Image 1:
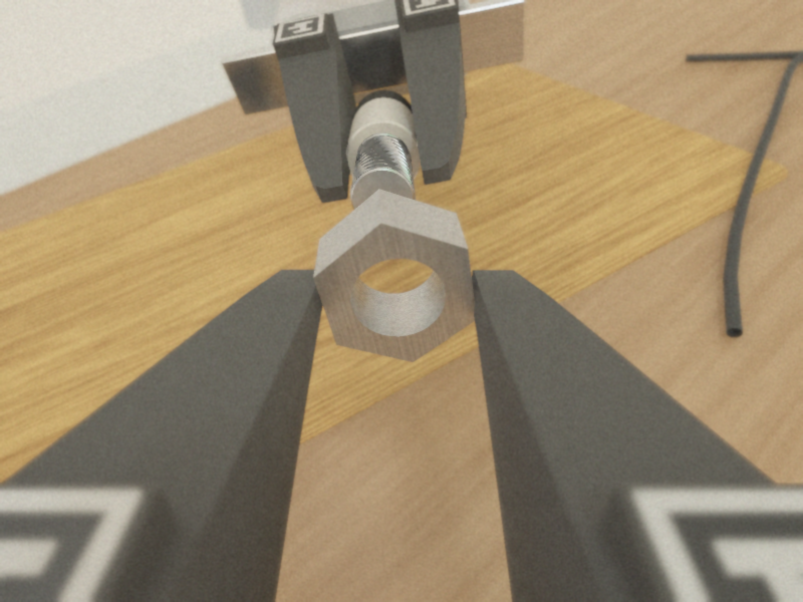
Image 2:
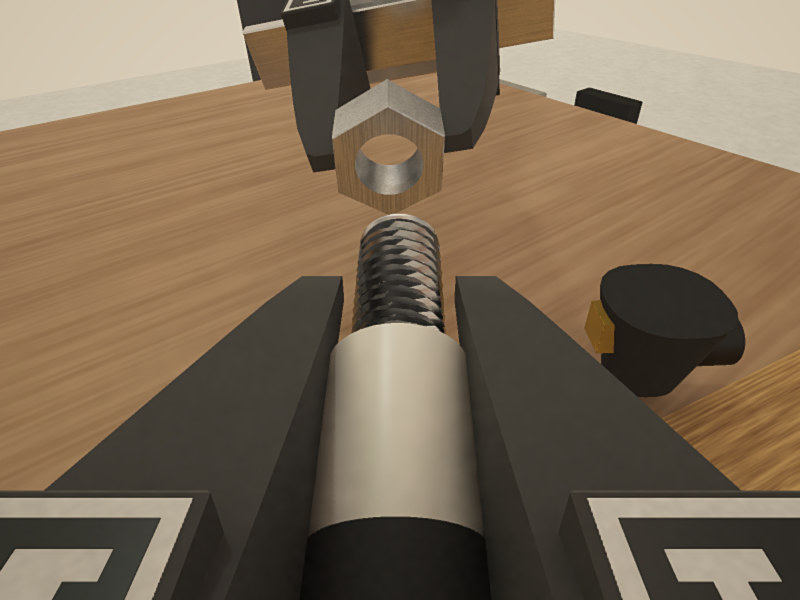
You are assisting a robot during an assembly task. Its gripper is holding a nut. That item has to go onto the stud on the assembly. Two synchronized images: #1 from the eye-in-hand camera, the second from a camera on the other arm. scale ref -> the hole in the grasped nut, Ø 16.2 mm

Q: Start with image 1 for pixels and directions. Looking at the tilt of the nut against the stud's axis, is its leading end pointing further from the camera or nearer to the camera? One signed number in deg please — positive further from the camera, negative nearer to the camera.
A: -1

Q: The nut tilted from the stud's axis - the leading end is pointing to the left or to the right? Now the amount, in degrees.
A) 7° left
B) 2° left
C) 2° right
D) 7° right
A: B
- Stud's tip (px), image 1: (382, 199)
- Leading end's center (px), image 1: (394, 259)
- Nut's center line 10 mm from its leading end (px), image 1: (397, 287)
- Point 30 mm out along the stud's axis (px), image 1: (380, 262)
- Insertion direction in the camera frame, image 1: [-0.03, -0.56, 0.83]
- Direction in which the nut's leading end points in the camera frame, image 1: [-0.06, -0.57, 0.82]
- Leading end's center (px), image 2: (389, 166)
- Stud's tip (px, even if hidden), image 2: (399, 243)
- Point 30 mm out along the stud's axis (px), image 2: (400, 159)
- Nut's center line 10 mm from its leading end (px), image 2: (388, 144)
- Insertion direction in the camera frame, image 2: [0.00, 0.74, -0.68]
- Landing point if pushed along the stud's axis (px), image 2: (386, 246)
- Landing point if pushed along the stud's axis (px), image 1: (393, 200)

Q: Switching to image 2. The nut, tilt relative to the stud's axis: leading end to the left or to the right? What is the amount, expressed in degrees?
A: 2° right

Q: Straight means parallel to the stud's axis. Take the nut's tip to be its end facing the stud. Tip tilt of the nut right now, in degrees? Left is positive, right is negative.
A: -2°
